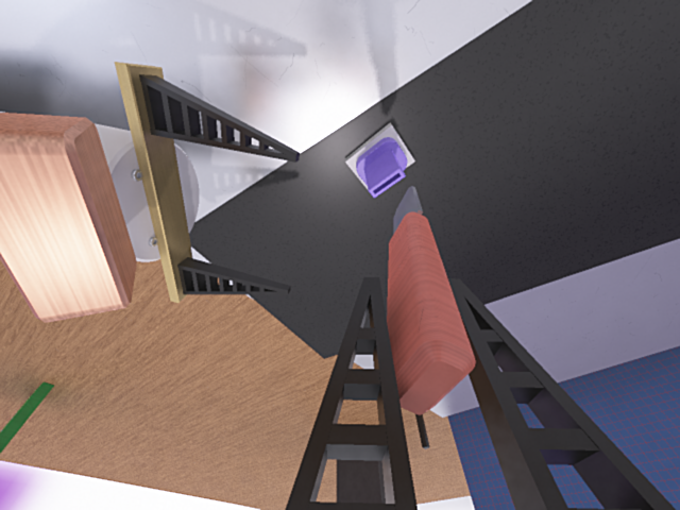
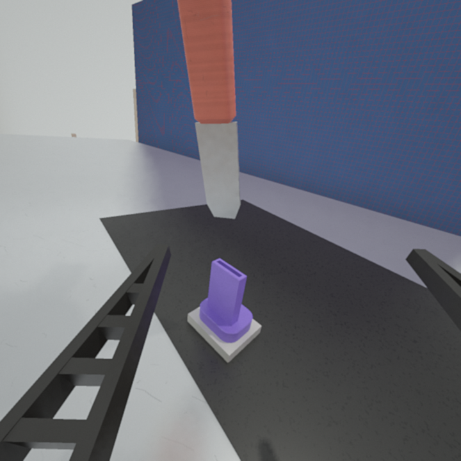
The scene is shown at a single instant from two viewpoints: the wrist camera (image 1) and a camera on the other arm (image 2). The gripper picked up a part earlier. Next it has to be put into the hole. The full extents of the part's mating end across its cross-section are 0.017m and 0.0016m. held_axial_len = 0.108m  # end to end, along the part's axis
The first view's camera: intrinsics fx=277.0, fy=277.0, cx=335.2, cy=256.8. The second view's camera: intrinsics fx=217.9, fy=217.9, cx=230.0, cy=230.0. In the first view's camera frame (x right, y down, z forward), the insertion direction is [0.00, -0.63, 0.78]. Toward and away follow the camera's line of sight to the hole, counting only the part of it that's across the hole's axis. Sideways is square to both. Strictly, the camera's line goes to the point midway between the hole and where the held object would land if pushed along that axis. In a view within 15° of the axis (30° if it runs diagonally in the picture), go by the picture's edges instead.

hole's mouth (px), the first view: (386, 183)
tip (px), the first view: (403, 198)
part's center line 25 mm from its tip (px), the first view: (405, 214)
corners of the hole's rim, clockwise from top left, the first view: (372, 191), (398, 172), (401, 176), (375, 194)
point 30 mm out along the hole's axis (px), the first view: (395, 209)
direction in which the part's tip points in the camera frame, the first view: [0.18, -0.44, 0.88]
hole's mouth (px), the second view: (228, 268)
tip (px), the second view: (224, 217)
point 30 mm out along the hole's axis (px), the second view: (236, 220)
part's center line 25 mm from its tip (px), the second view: (220, 171)
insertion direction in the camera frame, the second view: [-0.13, 0.89, 0.43]
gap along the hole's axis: 29.7 mm
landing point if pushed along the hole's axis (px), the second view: (218, 264)
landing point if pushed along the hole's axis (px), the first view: (393, 174)

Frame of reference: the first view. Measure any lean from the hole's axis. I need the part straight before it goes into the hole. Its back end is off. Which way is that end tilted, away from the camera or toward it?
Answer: Toward the camera.

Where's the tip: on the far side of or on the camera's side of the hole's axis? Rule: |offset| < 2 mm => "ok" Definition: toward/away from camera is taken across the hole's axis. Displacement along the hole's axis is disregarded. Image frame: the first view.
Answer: camera's side

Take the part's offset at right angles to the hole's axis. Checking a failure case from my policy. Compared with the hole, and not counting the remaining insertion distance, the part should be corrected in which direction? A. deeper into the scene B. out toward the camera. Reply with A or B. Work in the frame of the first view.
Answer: A

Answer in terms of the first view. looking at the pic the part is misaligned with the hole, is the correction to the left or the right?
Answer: to the left

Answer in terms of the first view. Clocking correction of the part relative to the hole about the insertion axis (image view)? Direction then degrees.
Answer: CW 29 deg

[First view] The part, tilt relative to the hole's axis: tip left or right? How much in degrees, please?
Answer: 4° right

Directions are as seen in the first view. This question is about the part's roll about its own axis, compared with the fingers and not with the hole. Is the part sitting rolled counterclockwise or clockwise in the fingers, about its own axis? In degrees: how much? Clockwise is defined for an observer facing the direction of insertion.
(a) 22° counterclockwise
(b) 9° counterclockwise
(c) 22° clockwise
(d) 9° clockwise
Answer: c
